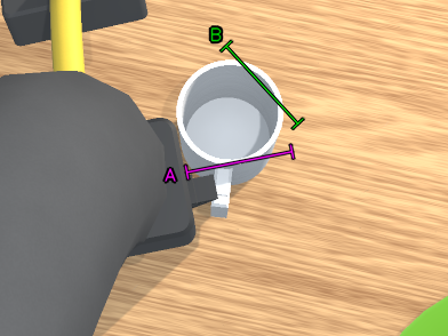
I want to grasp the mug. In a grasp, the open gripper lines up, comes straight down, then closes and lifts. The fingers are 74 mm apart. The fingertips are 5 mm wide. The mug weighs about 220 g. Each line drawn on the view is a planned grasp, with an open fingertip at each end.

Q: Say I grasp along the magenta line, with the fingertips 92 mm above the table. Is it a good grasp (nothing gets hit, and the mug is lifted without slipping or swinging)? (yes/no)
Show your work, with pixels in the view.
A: Open fingertips: (186, 172) and (292, 151)
Way in: clear.
The fingers overlap it by 10 mm from their tips.
They meet a corner or a slope.
That's too steep for friction to hold.
Answer: no
